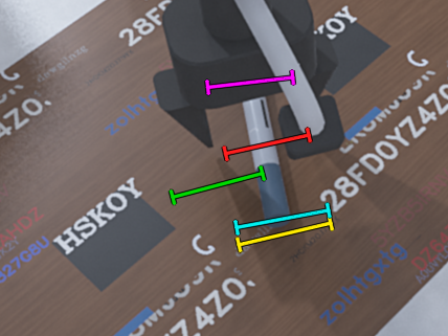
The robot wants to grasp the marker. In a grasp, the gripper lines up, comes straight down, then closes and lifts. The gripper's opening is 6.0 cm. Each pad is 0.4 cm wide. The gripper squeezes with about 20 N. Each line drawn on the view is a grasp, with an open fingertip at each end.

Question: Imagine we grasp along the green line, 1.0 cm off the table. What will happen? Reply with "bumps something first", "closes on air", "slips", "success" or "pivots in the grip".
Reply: bumps something first
